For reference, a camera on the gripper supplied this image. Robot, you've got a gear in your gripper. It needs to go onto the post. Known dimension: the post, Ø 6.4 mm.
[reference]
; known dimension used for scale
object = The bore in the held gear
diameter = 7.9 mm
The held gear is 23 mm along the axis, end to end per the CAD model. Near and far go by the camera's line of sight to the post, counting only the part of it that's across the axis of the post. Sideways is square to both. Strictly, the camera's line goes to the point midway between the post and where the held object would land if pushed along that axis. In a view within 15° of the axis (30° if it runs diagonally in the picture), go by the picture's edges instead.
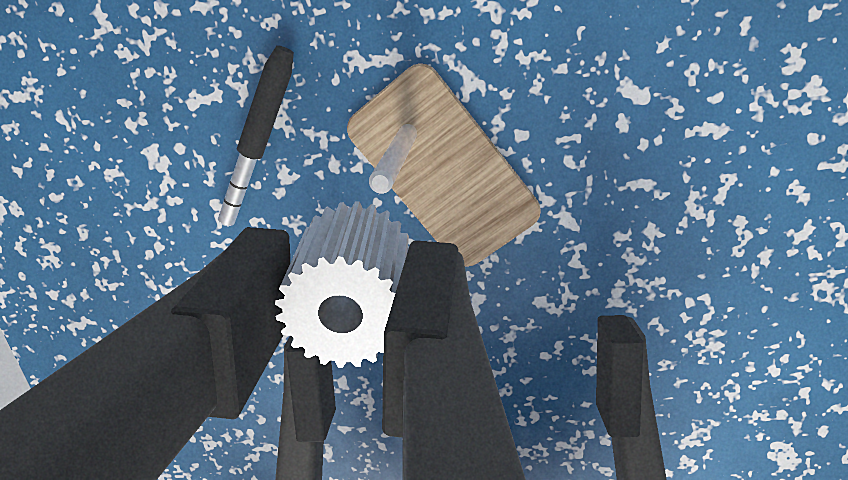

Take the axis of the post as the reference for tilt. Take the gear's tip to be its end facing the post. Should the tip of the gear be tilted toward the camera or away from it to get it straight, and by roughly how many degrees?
Away from the camera, 2°
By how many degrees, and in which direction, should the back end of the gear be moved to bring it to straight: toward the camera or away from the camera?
2°, toward the camera
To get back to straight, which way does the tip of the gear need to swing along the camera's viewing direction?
Away from the camera
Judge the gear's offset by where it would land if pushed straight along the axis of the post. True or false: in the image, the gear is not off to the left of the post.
True
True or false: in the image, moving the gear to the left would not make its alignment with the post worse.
True
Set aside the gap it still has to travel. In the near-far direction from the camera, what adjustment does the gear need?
Move it nearer the camera.
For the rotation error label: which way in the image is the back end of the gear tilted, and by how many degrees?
Right, 6°
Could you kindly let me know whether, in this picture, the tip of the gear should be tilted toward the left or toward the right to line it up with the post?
The tip should be tilted toward the right.
